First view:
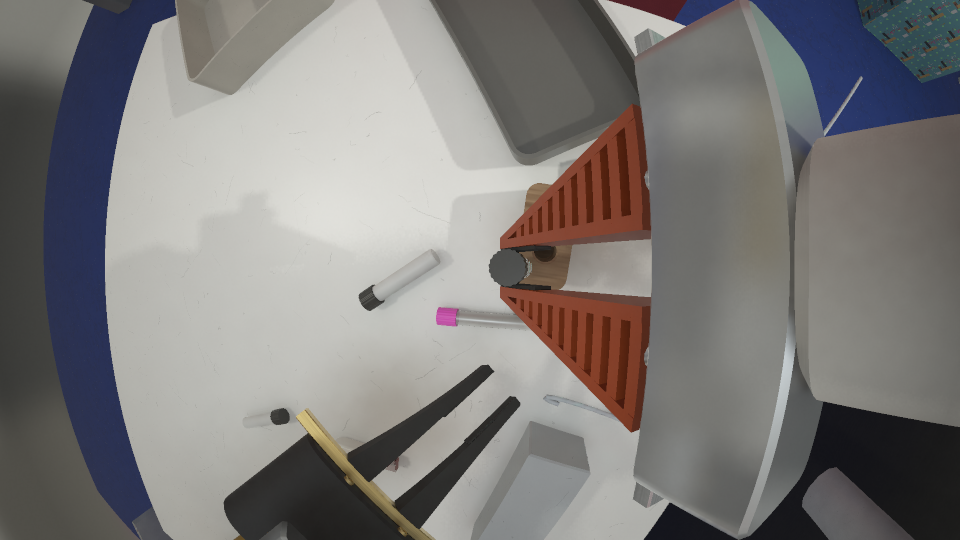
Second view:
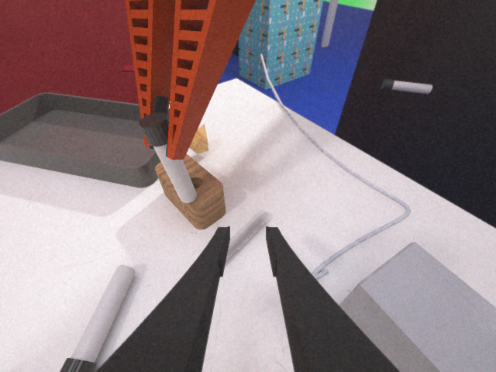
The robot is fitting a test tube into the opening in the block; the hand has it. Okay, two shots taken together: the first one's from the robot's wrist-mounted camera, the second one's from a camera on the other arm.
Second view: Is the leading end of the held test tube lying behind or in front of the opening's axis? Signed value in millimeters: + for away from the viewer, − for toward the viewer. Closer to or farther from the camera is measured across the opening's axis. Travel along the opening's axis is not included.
-14.1
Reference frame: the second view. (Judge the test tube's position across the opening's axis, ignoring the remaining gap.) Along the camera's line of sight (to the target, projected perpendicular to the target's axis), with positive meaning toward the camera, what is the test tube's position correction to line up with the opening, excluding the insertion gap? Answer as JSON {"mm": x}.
{"mm": -14.1}
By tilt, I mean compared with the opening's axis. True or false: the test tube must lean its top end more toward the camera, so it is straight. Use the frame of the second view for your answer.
True
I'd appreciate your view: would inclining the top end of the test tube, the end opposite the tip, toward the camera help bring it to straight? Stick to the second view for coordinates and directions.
Yes
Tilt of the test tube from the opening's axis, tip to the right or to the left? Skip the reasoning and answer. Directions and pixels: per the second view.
right
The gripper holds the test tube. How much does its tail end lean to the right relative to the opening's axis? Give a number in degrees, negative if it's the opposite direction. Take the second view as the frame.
-7
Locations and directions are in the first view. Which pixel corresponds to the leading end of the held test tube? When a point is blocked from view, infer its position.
x=522, y=267
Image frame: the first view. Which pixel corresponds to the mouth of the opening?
x=545, y=251
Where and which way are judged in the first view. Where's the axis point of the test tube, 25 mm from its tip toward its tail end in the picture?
x=516, y=267
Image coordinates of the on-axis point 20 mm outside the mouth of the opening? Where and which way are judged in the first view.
x=546, y=253
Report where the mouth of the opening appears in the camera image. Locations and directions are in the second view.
x=193, y=181
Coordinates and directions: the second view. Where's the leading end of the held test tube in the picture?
x=189, y=197
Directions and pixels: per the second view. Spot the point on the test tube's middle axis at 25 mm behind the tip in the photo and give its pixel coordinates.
x=176, y=169
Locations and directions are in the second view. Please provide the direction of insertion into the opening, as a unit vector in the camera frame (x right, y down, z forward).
[0.00, 0.68, 0.73]
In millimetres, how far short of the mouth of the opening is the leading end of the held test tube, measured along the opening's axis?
0.8 mm
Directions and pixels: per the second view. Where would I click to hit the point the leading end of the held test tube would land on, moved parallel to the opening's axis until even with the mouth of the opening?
x=189, y=197
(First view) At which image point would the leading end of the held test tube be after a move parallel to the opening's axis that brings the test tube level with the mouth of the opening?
x=522, y=267
